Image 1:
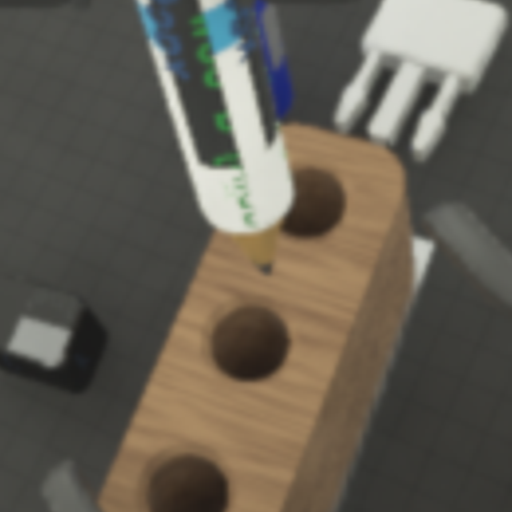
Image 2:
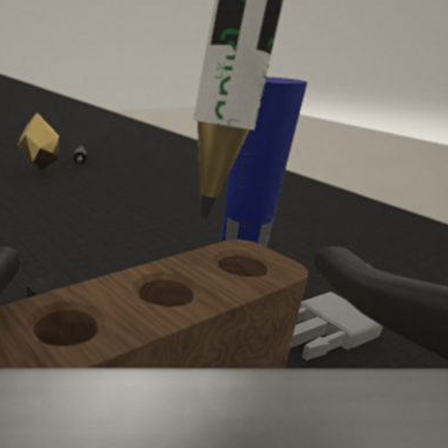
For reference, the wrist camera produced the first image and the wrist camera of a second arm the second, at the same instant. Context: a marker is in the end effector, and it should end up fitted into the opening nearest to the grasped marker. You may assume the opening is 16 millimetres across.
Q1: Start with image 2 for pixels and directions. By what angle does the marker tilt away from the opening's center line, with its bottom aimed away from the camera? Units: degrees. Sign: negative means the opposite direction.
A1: -9

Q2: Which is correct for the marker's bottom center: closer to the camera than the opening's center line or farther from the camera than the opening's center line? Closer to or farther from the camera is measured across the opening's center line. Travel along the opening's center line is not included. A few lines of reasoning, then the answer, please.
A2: Image 2: bottom at (204, 217), opening at (166, 288)
Image 1: bottom at (266, 272), opening at (248, 340)
Let g be the gap along the axis, d the offset away from image 2's camera, and s the offset to the right in image 2
s ≈ 8.4 mm
In image 2 it looks 19.6 mm out along the axis: 0.87 g + 0.5 d - 0.02 s = 19.6
In image 1 it looks 9.4 mm out along the axis: 0.37 g + 0.93 d = 9.4
Solving: g = 21.9 mm, d = 1.4 mm
Final answer: Farther

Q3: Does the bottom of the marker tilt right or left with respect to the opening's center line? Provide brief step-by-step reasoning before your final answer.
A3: Bottom at (204, 217)
30 mm back along its center line: (228, 98)
If it were straight, that would be at (218, 97)
The difference has a component of 11.0 px right
At about 4.23 px/mm, that's 11.0 / 4.23 = 2.6 mm
Its back end leans asin(2.6 / 30) = 5° that way, so its bottom points left
Final answer: Left
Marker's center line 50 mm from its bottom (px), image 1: (219, 90)
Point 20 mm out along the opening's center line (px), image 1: (230, 303)
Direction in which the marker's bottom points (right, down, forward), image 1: [0.23, 0.59, 0.77]
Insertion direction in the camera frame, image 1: [0.26, 0.43, 0.86]
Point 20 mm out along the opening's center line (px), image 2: (171, 223)
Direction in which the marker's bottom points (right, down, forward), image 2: [-0.15, 0.94, 0.31]
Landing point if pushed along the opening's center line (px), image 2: (195, 288)
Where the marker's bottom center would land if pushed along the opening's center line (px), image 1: (284, 315)
